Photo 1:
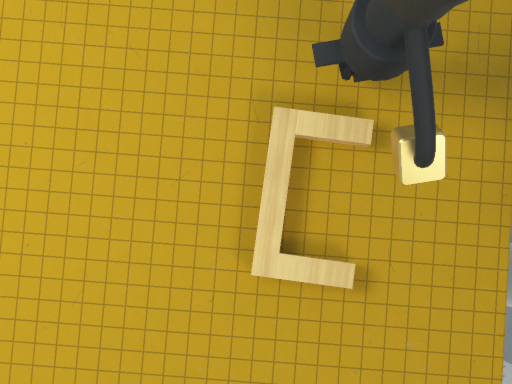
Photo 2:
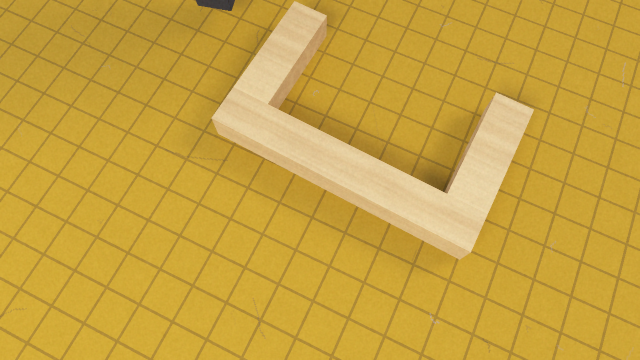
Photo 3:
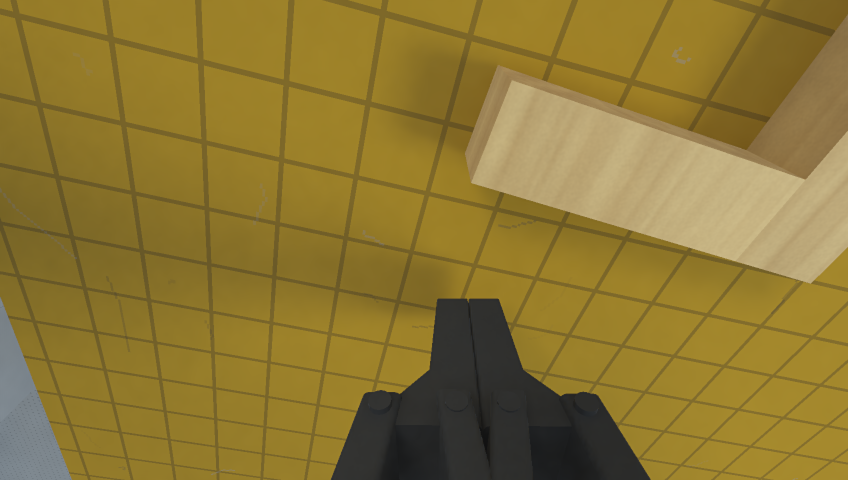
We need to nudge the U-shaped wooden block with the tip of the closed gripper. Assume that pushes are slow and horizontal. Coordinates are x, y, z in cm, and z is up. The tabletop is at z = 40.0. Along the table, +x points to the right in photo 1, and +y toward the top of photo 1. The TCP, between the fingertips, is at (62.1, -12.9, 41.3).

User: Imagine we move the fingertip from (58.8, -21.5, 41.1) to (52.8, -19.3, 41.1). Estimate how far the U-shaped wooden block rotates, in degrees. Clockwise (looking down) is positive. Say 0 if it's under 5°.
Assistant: -22
